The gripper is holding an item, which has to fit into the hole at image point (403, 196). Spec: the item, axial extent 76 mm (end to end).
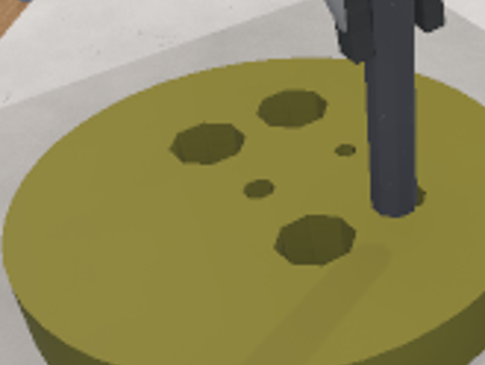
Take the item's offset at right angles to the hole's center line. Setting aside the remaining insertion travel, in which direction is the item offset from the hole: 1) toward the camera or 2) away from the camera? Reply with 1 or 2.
1
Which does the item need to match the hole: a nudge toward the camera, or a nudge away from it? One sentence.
It needs a nudge away from the camera.
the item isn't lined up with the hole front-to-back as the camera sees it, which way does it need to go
back, away from the camera
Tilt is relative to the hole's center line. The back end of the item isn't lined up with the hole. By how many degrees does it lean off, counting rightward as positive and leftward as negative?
+3°
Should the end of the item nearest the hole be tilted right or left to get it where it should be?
right
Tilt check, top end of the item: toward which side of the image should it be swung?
Left
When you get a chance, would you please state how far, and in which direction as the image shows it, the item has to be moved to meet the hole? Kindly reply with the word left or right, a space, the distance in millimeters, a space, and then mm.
right 3 mm
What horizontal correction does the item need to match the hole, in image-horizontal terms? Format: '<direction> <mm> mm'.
right 3 mm
